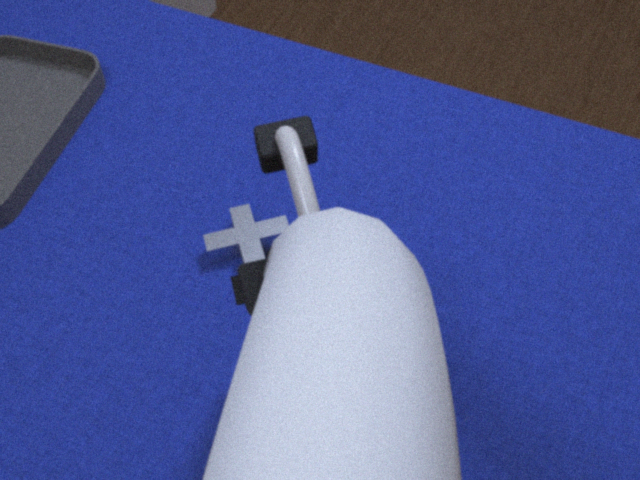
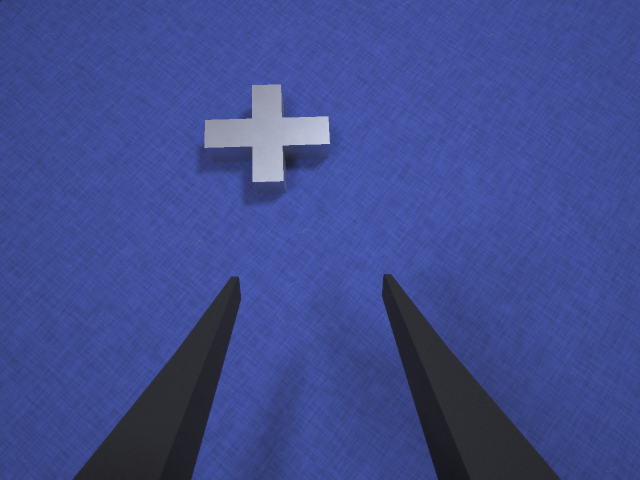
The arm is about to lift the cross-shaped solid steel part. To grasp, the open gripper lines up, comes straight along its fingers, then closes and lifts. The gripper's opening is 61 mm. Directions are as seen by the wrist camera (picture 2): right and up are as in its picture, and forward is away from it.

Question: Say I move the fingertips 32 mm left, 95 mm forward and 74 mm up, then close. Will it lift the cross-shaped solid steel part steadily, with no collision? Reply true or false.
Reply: true

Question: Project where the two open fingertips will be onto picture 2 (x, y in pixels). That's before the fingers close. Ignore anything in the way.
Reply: (223, 160) and (312, 160)

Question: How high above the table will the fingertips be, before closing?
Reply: 20 mm

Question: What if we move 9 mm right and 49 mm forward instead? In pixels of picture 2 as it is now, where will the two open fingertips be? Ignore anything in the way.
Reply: (275, 275) and (384, 273)

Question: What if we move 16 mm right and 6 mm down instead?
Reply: (277, 300) and (419, 297)

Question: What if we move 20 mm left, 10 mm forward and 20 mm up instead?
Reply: (200, 239) and (334, 237)

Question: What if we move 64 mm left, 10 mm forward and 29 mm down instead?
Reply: (103, 346) and (238, 343)

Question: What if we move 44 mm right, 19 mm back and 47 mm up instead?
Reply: (345, 169) and (506, 167)

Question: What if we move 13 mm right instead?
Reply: (271, 286) and (413, 284)

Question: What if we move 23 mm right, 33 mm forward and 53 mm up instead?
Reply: (299, 176) and (417, 174)

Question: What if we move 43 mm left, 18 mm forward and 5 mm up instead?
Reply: (157, 271) and (286, 269)
